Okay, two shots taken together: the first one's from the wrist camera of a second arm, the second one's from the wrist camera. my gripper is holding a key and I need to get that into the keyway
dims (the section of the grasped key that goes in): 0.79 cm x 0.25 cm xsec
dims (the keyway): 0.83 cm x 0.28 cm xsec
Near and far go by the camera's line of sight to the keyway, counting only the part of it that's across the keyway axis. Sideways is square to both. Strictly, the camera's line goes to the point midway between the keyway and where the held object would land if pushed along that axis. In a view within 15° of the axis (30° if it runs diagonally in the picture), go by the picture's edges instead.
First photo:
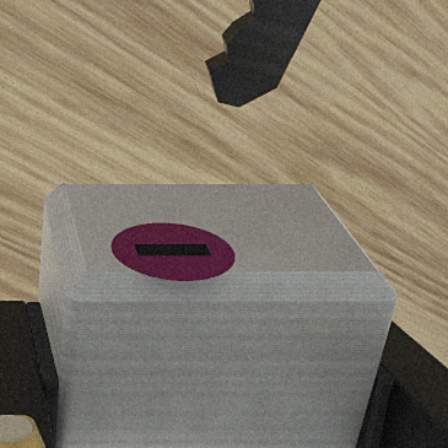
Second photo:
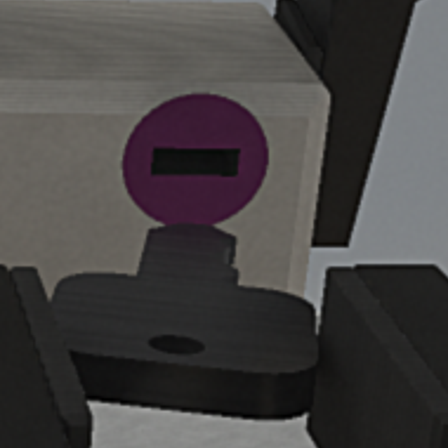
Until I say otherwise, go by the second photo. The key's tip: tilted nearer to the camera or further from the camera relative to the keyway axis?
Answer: further
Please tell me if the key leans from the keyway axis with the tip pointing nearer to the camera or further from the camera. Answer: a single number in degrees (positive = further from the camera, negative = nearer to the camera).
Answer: 13
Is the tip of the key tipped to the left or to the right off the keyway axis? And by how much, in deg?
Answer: right, 9°
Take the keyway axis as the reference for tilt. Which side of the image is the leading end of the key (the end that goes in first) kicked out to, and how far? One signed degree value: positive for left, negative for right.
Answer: -9°
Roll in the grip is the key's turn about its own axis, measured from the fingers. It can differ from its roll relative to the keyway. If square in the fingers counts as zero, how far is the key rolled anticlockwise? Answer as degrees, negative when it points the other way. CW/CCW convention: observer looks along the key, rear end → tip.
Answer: -1
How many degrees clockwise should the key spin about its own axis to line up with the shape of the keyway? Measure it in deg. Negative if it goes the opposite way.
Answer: 0
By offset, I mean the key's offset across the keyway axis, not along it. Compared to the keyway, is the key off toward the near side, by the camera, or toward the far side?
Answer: Toward the near side, 2 mm.
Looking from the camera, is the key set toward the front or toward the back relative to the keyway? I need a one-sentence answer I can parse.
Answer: It is set toward the front.
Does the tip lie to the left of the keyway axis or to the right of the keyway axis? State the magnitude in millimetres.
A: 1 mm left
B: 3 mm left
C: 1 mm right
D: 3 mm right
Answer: B
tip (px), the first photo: (226, 99)
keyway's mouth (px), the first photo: (172, 250)
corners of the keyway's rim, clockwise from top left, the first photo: (134, 244), (206, 244), (211, 256), (138, 256)
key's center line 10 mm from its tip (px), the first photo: (268, 10)
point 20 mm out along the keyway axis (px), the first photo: (196, 80)
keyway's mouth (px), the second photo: (195, 161)
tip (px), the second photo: (195, 237)
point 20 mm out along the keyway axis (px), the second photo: (239, 248)
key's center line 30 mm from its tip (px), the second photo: (177, 350)
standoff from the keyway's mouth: 18 mm
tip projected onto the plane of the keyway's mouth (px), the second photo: (160, 160)
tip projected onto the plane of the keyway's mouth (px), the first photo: (202, 251)
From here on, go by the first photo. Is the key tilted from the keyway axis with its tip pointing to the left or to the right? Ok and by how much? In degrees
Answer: left, 15°
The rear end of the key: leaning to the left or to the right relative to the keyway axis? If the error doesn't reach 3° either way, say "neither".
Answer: right
